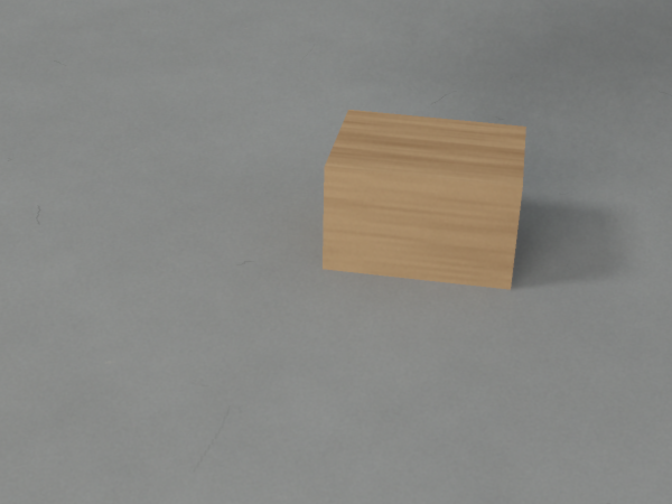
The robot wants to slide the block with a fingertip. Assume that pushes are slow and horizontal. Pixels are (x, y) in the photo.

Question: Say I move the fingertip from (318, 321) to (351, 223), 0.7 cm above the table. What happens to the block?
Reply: It slides, and turns clockwise by about 40° (seen from above).
